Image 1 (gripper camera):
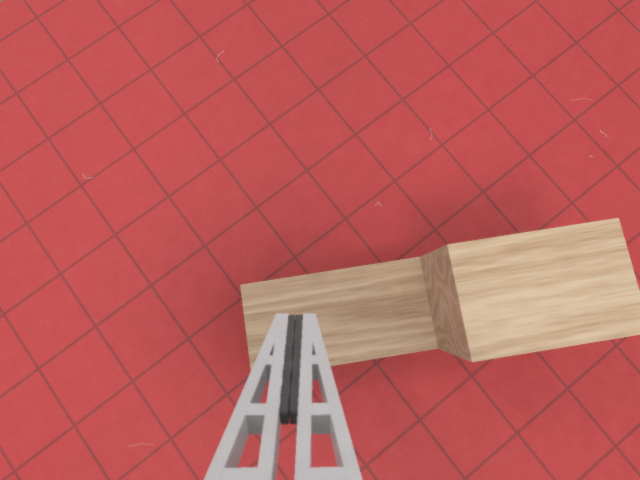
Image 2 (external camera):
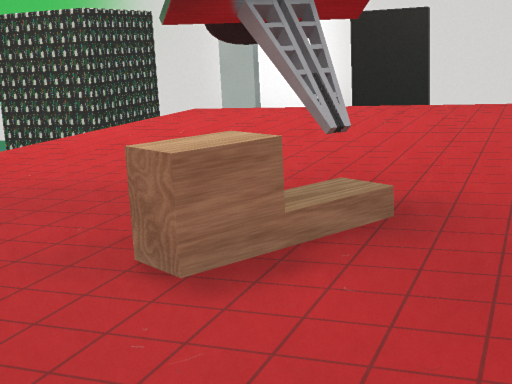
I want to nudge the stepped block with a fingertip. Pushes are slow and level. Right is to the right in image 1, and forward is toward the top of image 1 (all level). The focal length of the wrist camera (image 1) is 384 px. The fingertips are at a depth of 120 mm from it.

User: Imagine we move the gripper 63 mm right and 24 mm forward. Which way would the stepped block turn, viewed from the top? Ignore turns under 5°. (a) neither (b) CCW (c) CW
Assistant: c
